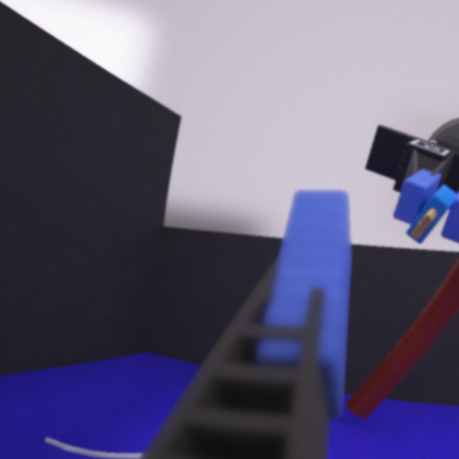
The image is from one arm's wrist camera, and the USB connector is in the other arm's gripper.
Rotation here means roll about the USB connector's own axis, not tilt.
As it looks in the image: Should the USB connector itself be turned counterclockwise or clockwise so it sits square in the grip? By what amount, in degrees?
counterclockwise, 17°
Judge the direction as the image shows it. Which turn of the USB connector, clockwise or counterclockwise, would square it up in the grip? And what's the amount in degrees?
counterclockwise, 17°
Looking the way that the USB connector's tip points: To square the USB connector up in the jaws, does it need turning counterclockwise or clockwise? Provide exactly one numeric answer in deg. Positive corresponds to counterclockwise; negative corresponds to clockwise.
-17
